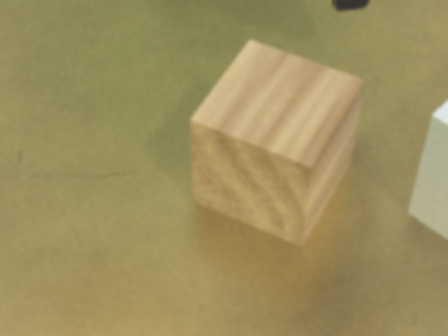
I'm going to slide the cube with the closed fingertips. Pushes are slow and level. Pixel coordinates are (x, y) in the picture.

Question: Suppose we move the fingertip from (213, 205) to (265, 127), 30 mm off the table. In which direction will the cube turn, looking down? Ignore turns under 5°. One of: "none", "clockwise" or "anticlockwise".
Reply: none

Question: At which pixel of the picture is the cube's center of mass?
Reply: (275, 142)

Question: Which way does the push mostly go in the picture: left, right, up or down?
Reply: up
